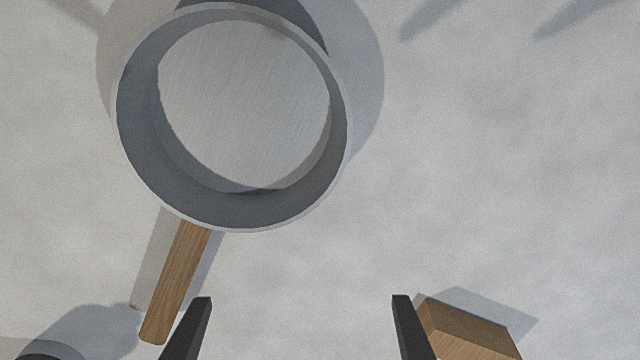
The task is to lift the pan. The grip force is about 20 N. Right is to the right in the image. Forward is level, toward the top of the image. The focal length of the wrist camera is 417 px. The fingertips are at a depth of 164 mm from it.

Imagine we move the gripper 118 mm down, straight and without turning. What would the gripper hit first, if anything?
Nothing

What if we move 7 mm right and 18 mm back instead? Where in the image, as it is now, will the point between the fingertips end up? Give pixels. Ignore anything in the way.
(318, 334)

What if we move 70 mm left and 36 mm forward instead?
(103, 221)

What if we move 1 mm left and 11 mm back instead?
(298, 320)

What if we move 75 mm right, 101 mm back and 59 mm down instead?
(428, 358)

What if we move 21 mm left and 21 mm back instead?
(251, 339)

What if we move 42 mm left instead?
(195, 300)
